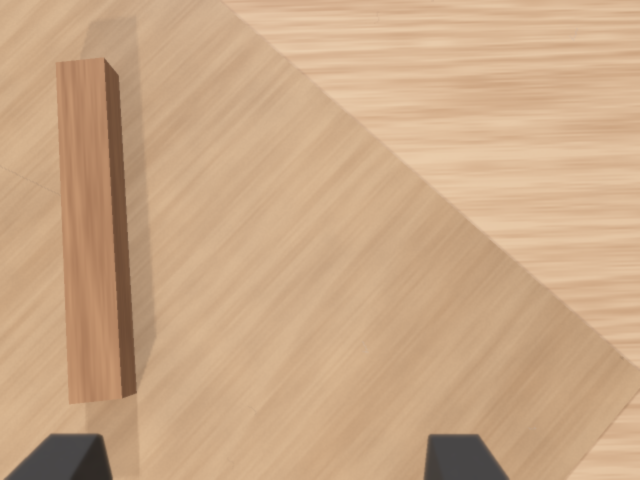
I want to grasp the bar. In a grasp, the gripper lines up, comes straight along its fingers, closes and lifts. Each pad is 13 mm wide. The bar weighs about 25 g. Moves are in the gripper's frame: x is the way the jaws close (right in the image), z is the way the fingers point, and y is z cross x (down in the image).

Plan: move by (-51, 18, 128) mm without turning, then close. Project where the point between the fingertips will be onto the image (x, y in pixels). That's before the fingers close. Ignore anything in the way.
(169, 231)

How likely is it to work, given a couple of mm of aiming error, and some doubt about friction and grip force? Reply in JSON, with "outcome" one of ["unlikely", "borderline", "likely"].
{"outcome": "unlikely"}
